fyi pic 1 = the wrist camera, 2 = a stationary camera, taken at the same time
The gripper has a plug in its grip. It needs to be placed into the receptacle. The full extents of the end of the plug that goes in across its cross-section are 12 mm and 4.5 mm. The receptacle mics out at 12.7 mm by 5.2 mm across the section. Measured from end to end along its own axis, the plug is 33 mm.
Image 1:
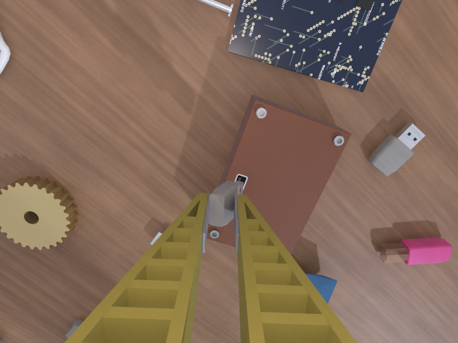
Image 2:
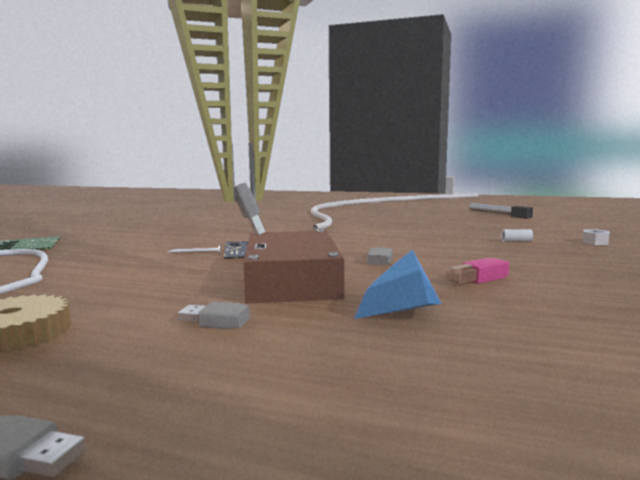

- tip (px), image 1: (238, 191)
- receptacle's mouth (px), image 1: (238, 185)
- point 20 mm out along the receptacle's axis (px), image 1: (240, 201)
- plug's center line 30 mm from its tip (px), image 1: (218, 208)
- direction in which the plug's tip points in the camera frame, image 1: [0.34, -0.20, 0.92]
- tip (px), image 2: (259, 232)
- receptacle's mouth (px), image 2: (260, 246)
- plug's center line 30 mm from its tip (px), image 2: (240, 188)
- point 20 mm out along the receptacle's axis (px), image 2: (259, 214)
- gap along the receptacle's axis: 8.5 mm
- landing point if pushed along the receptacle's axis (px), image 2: (260, 246)
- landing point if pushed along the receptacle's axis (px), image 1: (238, 185)
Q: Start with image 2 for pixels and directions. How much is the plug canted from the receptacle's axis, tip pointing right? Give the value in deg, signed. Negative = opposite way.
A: +22
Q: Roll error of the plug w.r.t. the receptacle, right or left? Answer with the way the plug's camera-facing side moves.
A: right
